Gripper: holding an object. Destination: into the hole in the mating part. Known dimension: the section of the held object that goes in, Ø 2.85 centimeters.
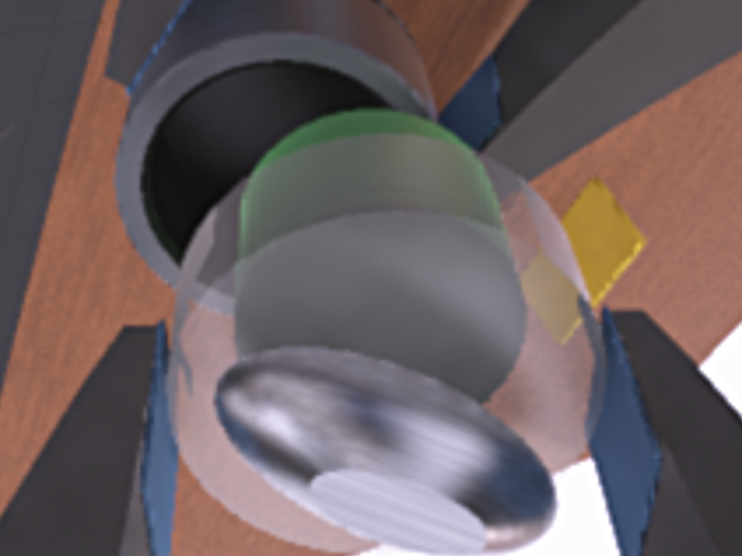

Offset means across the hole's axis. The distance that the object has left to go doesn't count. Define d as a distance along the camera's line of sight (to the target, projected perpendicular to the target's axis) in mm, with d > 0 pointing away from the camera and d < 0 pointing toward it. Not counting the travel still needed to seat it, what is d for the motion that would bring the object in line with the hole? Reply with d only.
-3.3
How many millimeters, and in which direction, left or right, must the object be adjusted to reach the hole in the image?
9.3 mm, left
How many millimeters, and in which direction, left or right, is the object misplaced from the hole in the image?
9.3 mm, right
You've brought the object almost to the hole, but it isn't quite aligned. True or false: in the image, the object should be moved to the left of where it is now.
True
